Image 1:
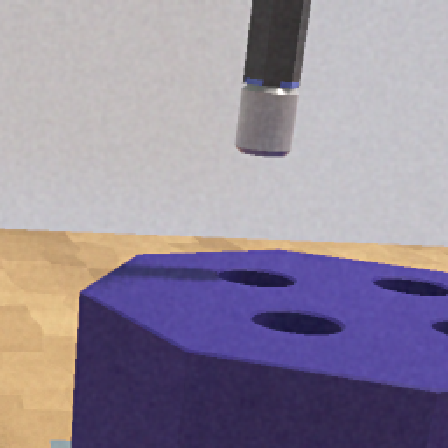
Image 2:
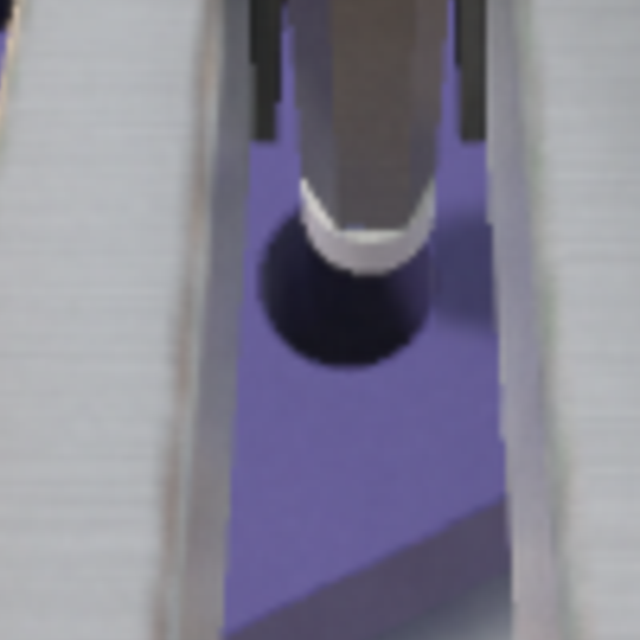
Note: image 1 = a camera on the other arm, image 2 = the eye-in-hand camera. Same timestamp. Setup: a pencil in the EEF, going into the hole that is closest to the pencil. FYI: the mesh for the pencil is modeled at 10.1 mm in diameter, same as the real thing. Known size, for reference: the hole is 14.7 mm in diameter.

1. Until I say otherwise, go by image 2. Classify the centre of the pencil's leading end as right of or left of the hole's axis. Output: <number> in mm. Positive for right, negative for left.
2
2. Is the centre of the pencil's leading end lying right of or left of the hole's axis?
right
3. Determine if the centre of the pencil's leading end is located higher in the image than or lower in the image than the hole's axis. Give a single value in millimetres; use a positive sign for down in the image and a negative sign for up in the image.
0
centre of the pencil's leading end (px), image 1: (262, 153)
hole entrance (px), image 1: (255, 277)
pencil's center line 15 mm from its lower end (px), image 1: (274, 61)
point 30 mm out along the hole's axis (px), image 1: (278, 105)
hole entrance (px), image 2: (348, 279)
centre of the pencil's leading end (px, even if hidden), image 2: (368, 211)
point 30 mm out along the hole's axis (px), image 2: (345, 185)
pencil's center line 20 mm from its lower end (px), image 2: (368, 139)
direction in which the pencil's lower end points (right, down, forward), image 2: [0.00, 0.43, 0.90]
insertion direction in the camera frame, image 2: [0.00, 0.43, 0.90]
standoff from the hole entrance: 22 mm
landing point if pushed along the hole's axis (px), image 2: (368, 278)
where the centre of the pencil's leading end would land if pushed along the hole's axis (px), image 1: (246, 276)
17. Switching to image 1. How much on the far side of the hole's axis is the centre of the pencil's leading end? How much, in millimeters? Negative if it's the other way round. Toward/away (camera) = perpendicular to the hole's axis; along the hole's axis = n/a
0
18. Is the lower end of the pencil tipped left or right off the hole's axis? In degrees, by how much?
0°
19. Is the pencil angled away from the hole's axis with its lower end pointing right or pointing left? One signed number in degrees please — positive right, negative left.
0
